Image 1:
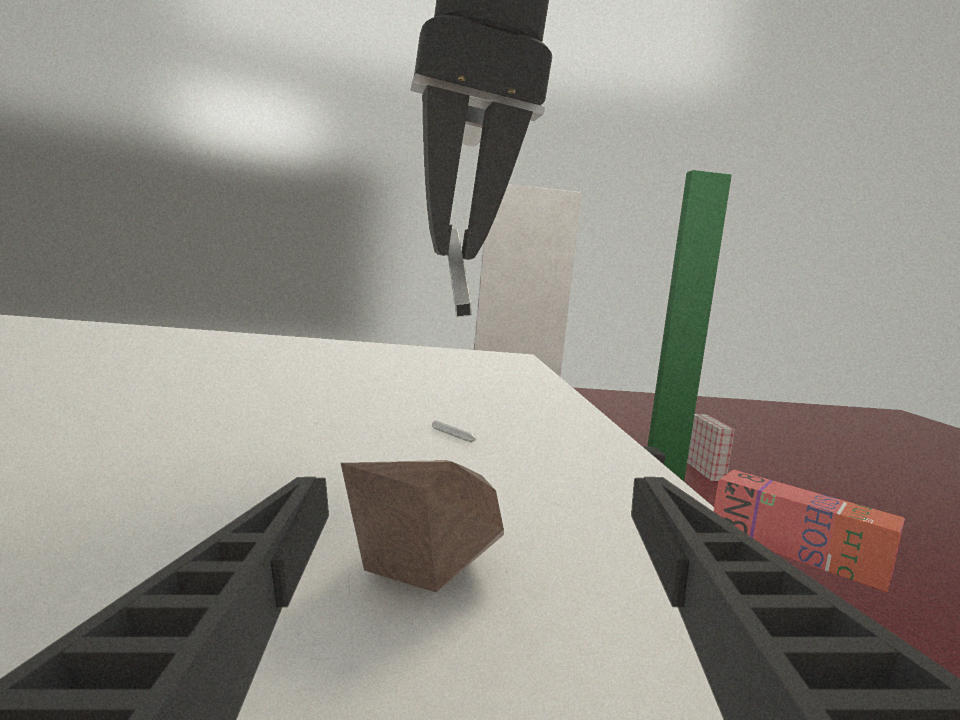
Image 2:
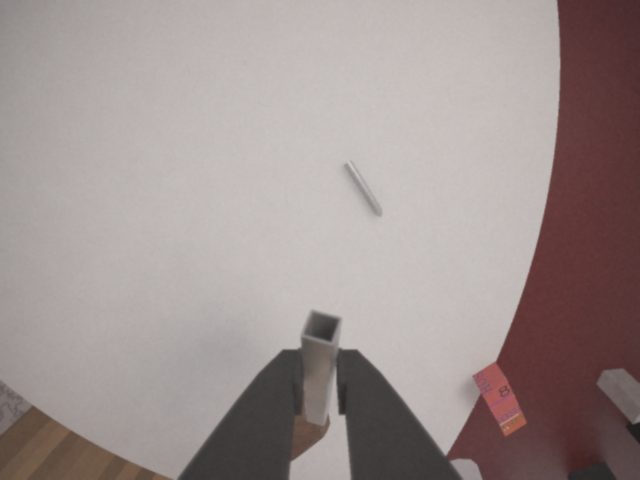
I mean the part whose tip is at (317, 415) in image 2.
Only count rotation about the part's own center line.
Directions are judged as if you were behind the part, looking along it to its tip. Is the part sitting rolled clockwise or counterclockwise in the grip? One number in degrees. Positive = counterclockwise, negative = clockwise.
-18
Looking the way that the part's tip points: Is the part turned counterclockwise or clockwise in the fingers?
clockwise
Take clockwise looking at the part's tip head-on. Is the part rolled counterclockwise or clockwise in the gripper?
counterclockwise
